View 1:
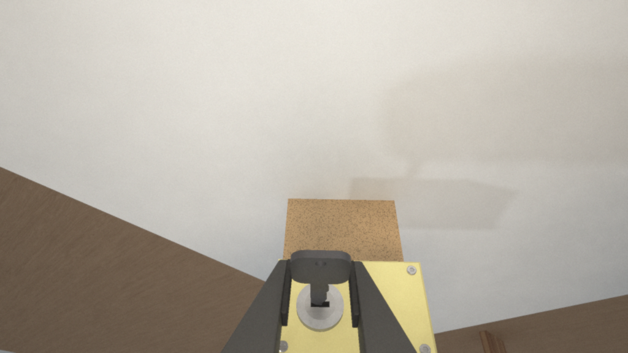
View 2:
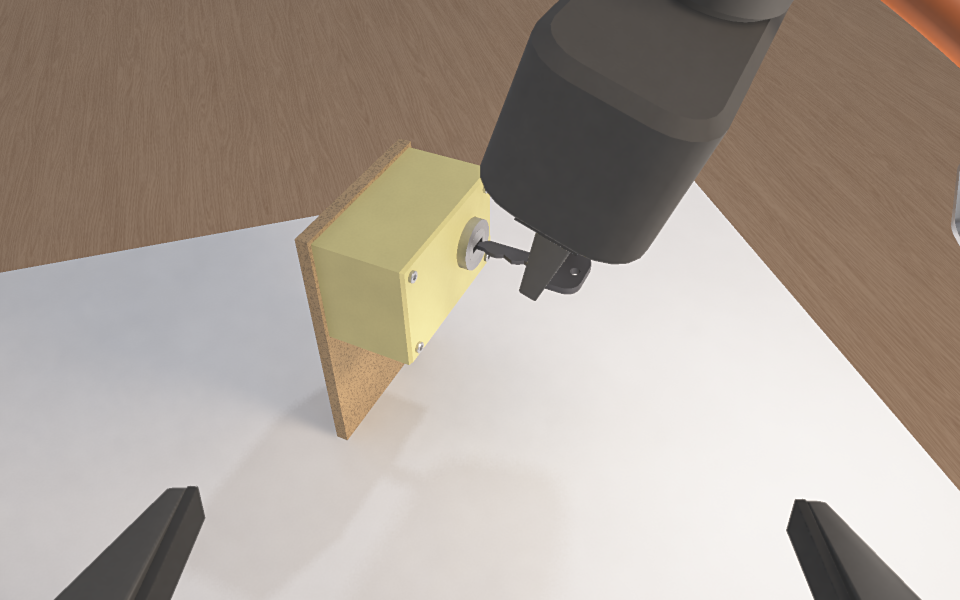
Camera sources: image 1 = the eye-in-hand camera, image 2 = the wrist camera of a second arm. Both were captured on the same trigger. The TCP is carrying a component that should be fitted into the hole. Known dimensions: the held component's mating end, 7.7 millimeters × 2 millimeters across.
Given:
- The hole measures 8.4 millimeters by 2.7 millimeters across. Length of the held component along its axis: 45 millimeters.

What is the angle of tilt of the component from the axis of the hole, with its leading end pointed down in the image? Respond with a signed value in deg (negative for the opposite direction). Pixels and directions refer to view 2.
0
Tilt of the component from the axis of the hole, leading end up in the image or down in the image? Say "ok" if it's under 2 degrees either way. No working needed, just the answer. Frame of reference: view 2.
ok
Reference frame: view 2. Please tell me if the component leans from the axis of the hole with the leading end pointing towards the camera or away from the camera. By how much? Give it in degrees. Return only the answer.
0 degrees
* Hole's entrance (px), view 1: (320, 304)
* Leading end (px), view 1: (319, 302)
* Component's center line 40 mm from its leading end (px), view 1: (320, 261)
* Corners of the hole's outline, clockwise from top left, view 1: (310, 300), (329, 301), (329, 307), (310, 307)
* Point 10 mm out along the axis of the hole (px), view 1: (320, 295)
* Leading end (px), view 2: (478, 245)
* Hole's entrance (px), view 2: (477, 245)
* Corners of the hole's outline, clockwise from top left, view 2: (482, 236), (482, 241), (473, 253), (472, 248)
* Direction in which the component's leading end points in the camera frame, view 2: [-0.90, -0.29, 0.33]
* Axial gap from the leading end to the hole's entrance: 0 mm
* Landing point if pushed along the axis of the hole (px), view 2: (478, 245)
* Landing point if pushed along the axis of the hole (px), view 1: (319, 302)
